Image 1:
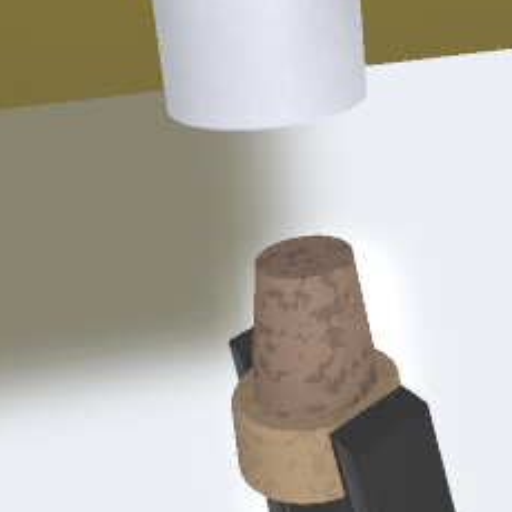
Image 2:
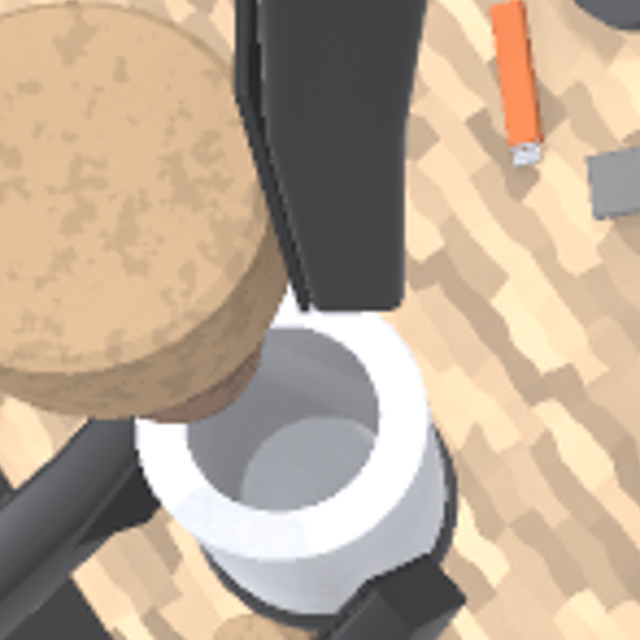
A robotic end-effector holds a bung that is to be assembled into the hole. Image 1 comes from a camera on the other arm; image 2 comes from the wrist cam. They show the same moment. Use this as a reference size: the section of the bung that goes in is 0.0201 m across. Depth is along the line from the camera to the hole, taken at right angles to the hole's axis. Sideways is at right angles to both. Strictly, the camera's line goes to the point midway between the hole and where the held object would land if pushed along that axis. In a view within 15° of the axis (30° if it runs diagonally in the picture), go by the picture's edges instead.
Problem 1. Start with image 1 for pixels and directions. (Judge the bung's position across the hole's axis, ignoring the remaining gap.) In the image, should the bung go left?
Yes
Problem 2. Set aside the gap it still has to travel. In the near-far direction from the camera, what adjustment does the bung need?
Move it farther from the camera.
